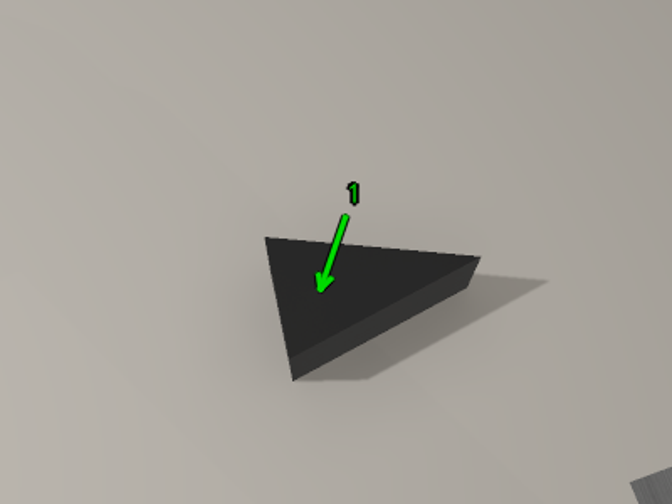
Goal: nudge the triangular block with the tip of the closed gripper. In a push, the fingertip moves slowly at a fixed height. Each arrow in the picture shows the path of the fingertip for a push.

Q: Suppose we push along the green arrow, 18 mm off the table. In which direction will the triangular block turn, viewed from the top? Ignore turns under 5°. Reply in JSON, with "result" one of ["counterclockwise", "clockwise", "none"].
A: {"result": "counterclockwise"}
